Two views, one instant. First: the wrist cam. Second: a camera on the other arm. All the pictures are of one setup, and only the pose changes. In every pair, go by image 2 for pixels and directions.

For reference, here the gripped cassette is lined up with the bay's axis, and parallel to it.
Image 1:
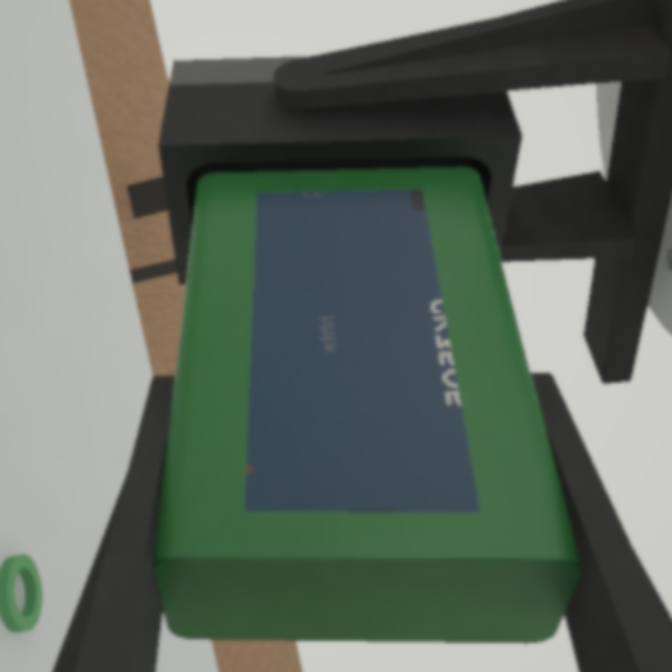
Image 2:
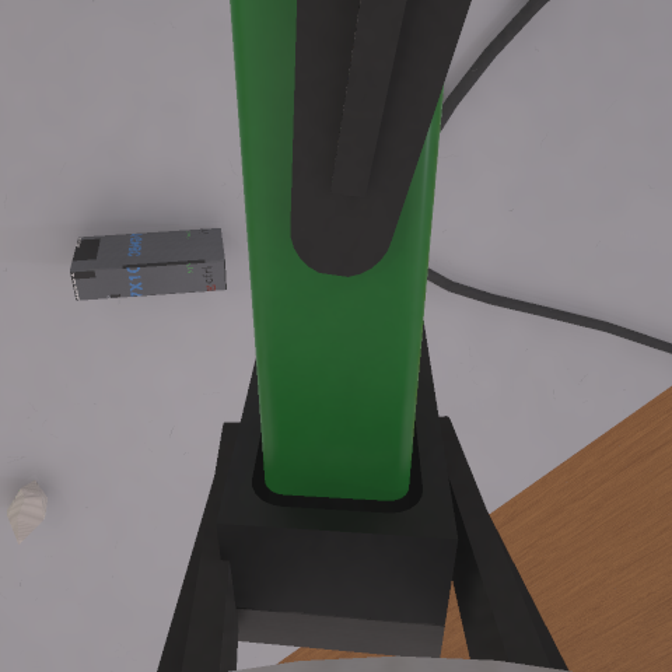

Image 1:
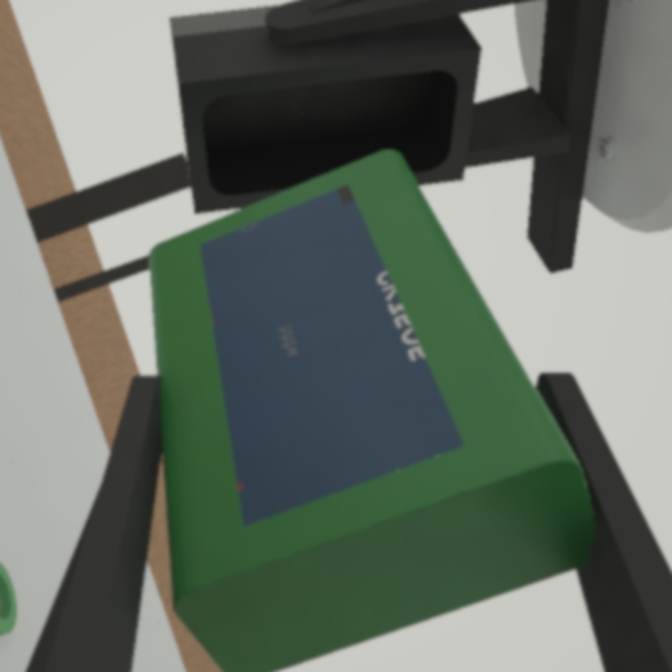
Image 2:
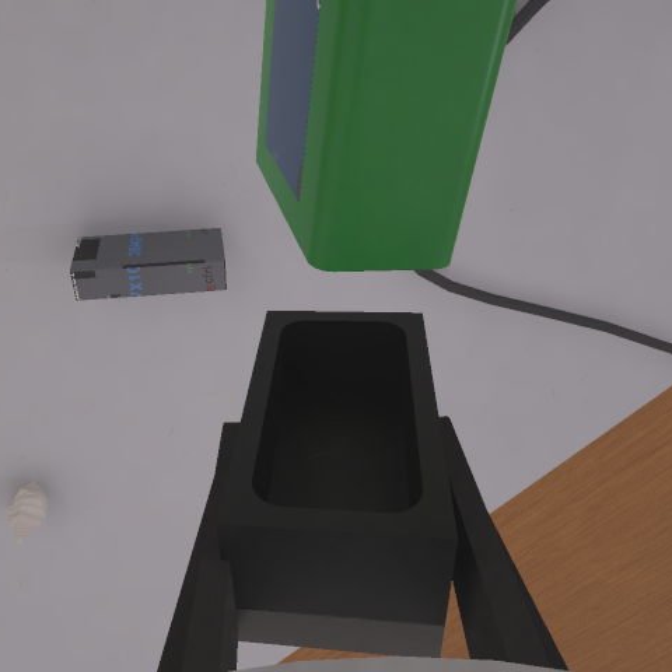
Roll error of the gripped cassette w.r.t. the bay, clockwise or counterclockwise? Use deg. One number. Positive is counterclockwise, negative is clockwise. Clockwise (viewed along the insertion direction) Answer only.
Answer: 18
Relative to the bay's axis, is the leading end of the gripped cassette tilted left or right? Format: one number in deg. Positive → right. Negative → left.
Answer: -7
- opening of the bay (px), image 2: (339, 397)

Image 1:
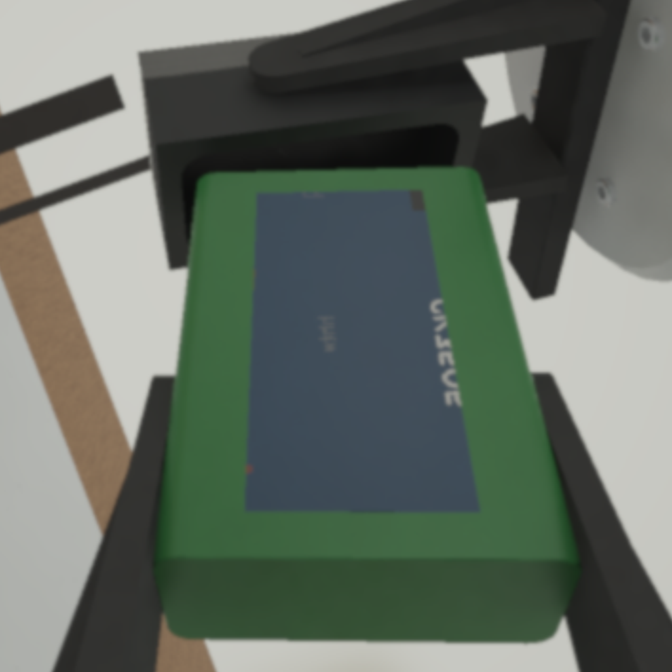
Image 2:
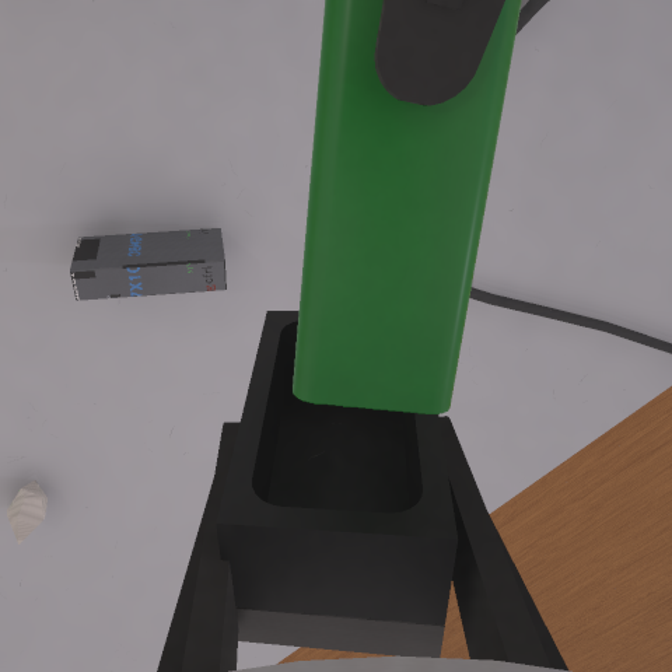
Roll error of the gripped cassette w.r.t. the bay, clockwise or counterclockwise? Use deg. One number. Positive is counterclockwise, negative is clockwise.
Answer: 2
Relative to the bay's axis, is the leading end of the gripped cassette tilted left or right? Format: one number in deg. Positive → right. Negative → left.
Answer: -5
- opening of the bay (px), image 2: (339, 397)
